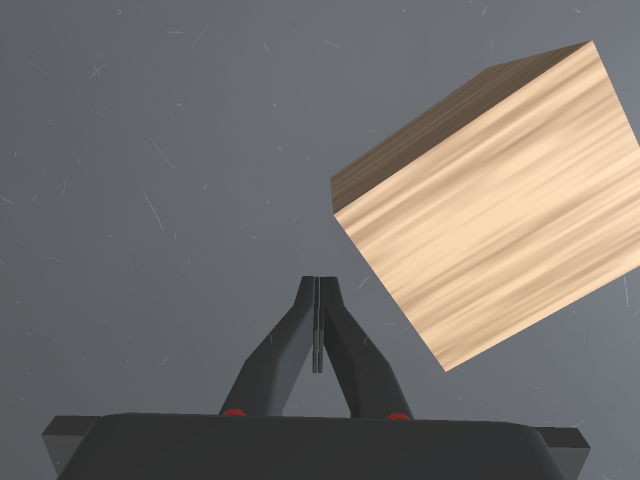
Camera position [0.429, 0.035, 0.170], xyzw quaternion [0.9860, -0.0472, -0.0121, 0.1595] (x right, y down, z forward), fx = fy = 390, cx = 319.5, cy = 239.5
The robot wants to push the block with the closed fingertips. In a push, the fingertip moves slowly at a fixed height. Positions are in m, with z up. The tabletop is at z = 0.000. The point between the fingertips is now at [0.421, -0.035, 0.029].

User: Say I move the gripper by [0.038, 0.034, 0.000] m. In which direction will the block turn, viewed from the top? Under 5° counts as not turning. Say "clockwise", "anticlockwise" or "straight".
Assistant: clockwise
